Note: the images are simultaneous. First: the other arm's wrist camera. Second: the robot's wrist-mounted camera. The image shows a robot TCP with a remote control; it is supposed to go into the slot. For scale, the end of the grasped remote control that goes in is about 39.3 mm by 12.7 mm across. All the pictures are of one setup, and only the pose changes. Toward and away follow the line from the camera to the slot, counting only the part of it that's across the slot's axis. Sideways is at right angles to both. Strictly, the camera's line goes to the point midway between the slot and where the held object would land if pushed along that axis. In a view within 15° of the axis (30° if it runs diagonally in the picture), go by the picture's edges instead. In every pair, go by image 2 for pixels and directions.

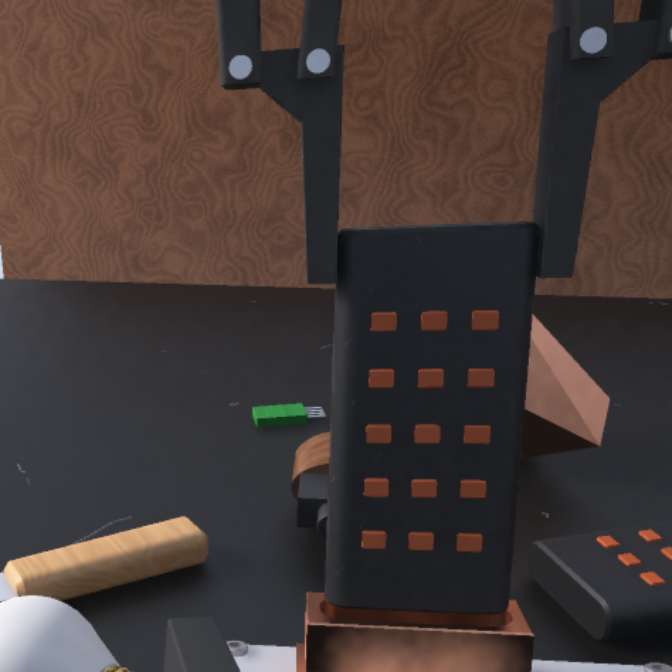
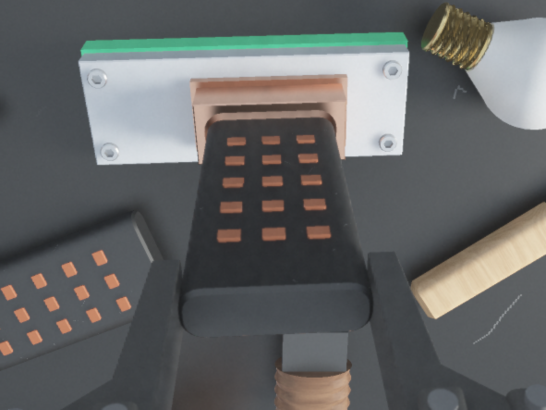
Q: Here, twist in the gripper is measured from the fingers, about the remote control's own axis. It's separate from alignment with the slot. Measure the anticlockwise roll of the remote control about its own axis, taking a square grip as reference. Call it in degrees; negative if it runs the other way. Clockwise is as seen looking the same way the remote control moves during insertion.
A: 0
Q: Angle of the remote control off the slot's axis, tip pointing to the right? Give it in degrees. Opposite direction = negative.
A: 0
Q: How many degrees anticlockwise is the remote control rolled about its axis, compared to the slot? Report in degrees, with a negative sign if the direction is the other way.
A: 0
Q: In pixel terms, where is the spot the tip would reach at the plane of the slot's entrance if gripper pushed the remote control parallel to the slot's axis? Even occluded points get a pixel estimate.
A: x=270, y=133

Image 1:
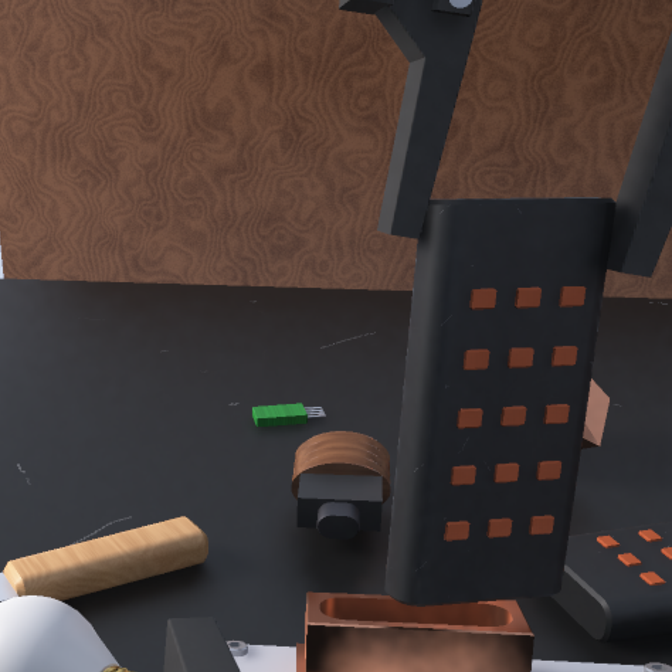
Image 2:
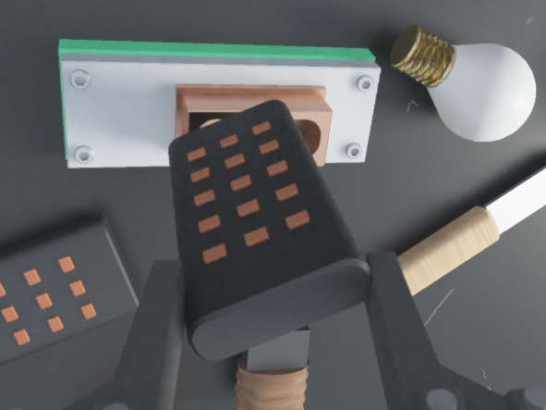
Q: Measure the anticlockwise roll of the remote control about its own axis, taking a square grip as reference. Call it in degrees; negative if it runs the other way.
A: 18
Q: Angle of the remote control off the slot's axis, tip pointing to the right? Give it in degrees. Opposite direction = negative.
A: 2
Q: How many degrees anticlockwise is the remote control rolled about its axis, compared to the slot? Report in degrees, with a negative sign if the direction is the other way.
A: 25
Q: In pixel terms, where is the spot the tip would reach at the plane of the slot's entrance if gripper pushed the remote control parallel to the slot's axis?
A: x=226, y=125

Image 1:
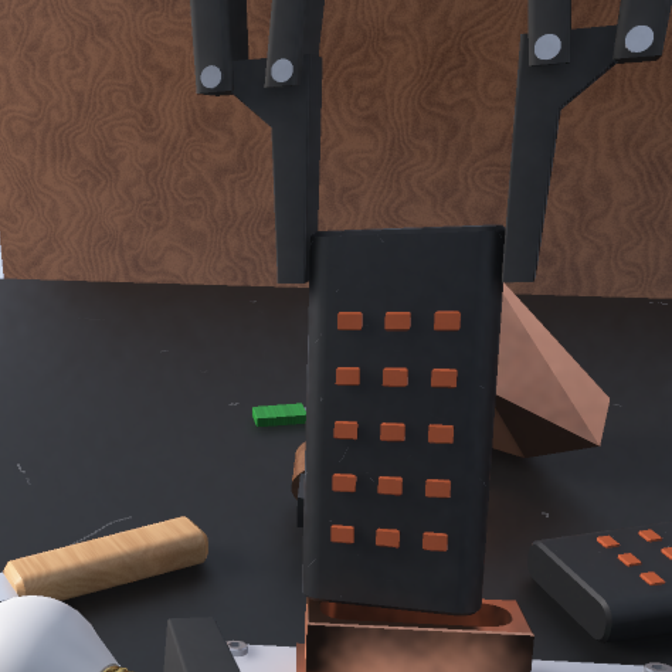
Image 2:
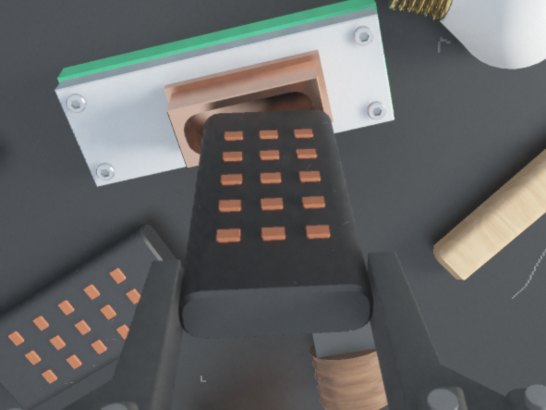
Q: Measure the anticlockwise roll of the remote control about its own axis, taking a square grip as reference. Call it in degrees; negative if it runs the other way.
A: 0
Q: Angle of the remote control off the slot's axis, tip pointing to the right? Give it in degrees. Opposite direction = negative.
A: 0
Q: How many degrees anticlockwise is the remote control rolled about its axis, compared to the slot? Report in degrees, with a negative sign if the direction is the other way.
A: -12
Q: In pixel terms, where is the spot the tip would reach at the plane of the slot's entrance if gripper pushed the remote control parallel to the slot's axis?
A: x=268, y=126

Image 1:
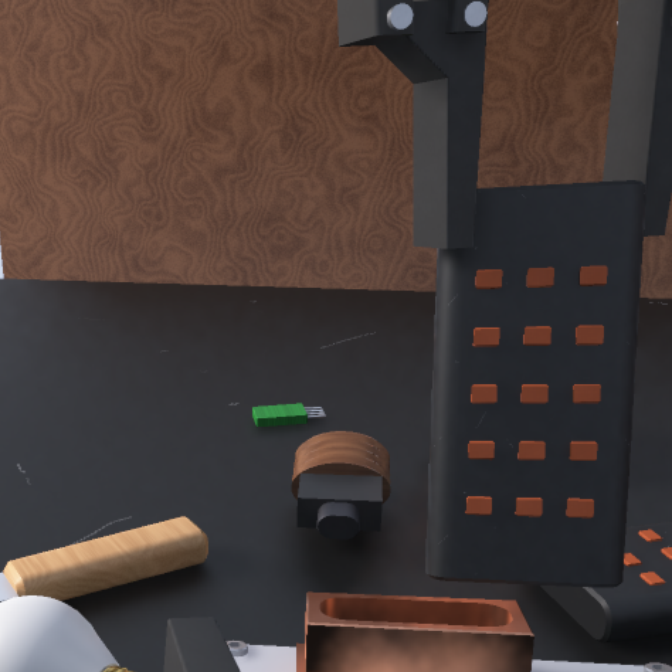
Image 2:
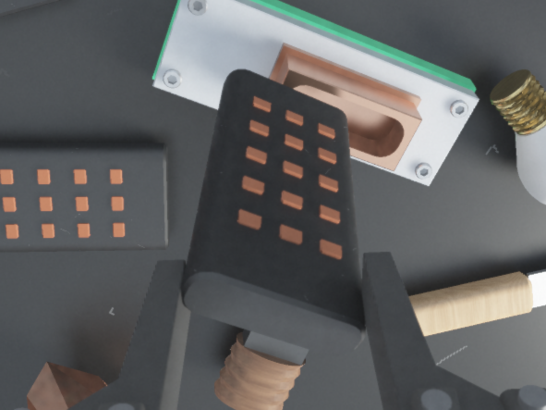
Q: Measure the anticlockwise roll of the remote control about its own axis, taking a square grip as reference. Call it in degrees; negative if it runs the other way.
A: -26
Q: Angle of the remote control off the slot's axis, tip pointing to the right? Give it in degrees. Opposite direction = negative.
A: 5
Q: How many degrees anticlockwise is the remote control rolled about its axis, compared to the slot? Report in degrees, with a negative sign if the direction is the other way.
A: -3
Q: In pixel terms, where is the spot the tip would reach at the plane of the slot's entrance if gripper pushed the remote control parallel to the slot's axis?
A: x=284, y=93

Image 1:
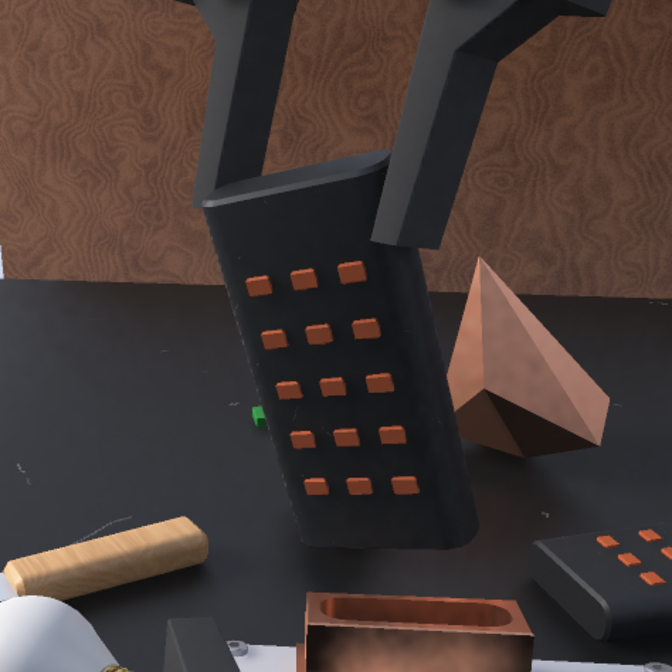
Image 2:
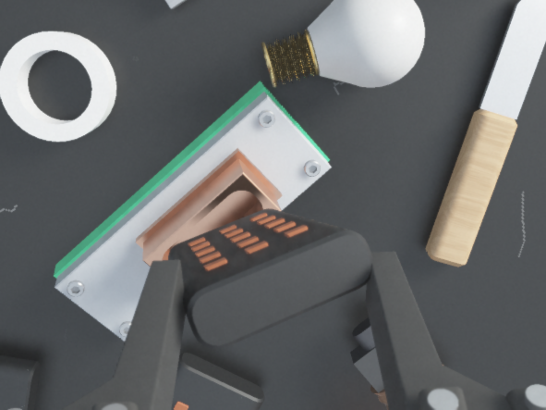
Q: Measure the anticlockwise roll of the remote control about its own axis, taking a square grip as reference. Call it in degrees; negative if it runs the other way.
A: 19
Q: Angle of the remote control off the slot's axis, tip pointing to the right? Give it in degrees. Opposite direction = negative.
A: -6
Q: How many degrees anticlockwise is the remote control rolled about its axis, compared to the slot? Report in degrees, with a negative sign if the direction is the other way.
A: -24
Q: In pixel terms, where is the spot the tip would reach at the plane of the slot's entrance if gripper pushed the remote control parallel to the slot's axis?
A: x=222, y=220

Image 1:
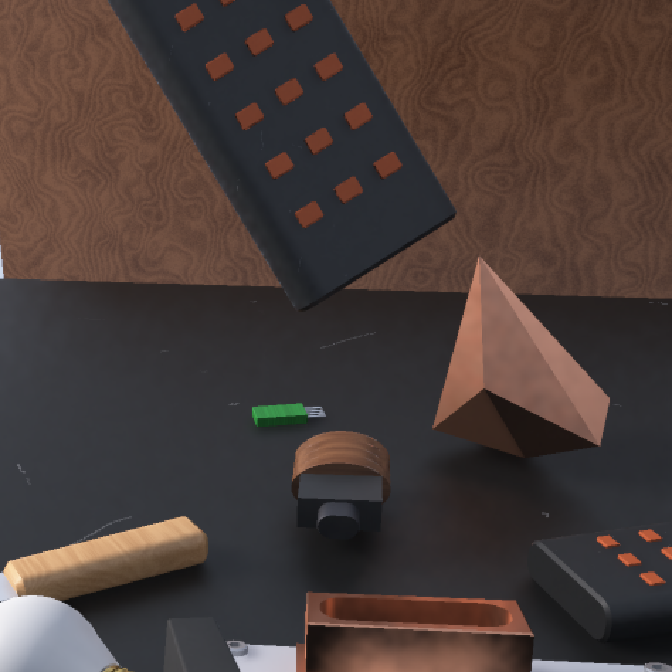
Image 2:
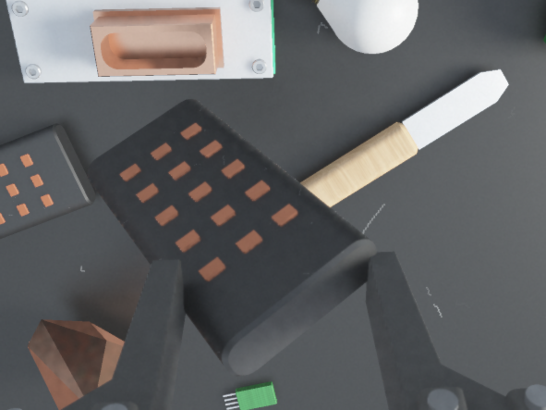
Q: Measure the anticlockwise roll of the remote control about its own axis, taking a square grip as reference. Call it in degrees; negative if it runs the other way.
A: 21
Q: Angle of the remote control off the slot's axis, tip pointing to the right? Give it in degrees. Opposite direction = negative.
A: -29
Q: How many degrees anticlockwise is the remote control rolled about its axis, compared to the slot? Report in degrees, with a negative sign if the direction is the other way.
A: 22
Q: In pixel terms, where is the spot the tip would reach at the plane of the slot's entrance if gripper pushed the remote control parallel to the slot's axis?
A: x=182, y=62
